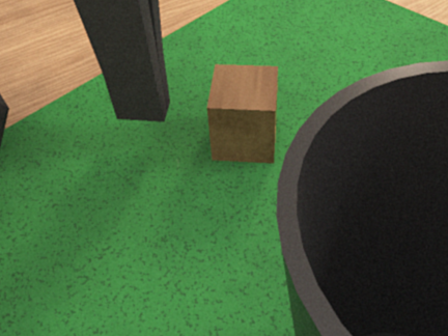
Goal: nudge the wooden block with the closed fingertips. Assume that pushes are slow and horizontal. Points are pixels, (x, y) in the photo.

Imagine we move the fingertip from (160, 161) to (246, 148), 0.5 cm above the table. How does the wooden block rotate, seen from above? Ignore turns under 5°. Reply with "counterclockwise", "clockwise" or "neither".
counterclockwise
